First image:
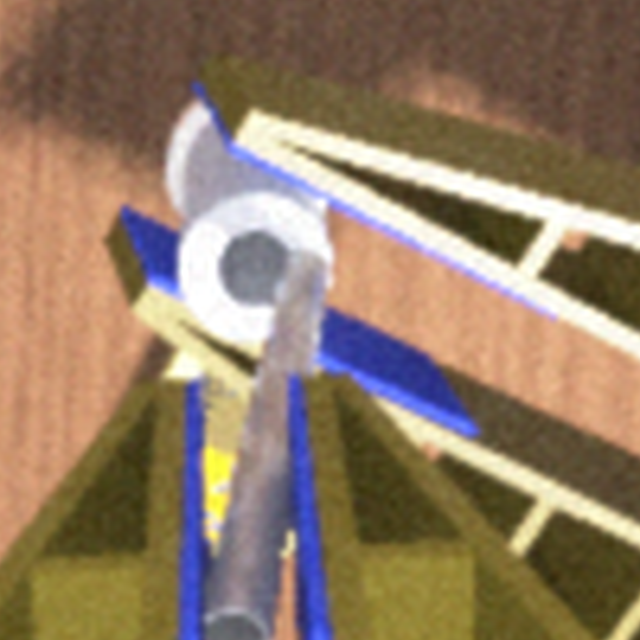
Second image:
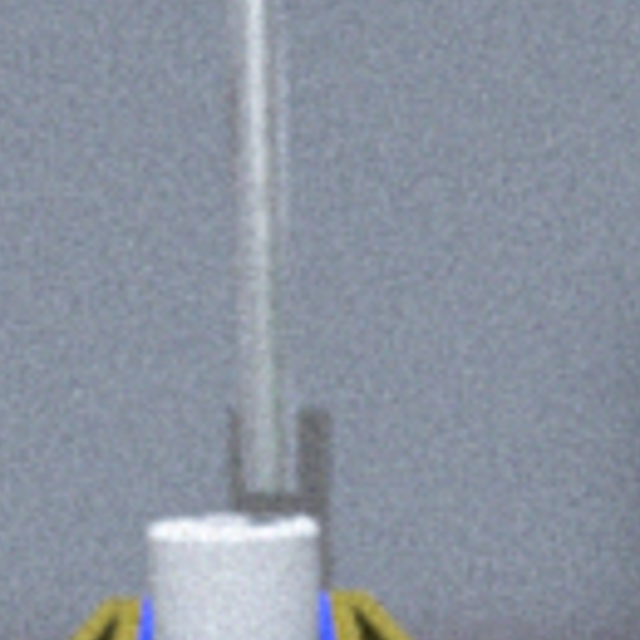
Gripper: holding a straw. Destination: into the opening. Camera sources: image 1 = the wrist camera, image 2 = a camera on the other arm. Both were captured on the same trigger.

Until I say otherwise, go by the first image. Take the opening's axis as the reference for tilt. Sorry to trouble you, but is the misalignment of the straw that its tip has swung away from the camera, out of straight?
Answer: Yes

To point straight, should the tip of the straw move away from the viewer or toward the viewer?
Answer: toward

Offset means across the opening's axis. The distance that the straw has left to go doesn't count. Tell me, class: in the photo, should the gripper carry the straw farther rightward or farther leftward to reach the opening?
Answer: It should carry it farther leftward.

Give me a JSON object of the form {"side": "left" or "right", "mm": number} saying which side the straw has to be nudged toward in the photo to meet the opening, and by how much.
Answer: {"side": "left", "mm": 4.1}

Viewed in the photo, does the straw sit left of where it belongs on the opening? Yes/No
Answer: No

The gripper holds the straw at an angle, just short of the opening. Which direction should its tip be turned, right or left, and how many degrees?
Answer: Left, 4.6 degrees

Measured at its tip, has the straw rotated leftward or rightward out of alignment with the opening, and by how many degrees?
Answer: Rightward, 4.6°

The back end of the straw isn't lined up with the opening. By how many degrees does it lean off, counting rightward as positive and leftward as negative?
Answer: -4.6°
